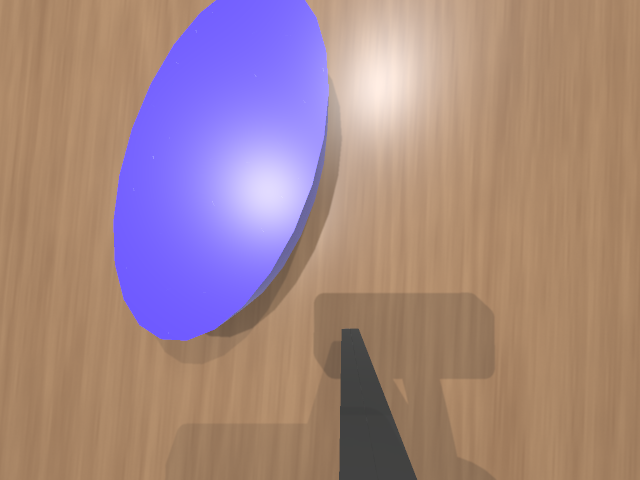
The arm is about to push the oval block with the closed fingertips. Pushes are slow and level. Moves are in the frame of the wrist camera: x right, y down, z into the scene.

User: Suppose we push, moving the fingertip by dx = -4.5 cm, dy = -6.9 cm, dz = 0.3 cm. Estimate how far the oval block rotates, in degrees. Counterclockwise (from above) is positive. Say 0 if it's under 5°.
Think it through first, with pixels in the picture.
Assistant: The push goes from [349, 337] to [246, 180].
In the picture, it goes mostly up.
The center of mass is at [234, 168].
The push's line passes through the center of mass.
Pushing up, through the center of mass, slides it with almost no turn.
Answer: 0
